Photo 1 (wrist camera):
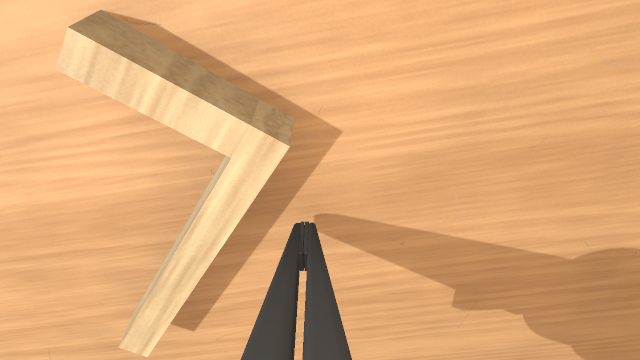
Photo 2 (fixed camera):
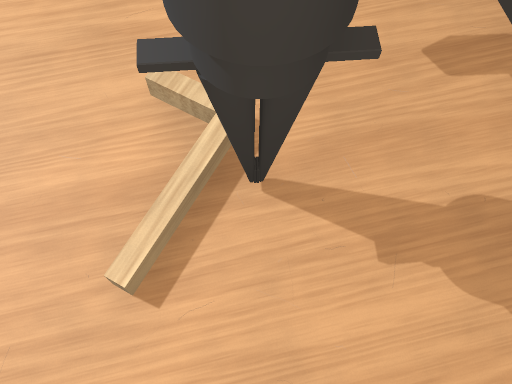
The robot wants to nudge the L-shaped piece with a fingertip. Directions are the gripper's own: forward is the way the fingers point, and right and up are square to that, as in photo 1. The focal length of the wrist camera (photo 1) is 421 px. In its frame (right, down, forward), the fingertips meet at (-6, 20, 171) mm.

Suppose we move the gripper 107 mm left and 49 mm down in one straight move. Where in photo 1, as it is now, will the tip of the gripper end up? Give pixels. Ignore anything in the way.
(85, 310)

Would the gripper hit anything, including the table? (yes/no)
yes

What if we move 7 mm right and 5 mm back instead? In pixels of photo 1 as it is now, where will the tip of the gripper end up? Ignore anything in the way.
(322, 237)

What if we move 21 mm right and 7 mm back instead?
(357, 241)

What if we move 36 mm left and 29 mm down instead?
(226, 280)

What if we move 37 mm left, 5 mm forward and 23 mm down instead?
(224, 262)

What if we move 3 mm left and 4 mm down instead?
(298, 237)
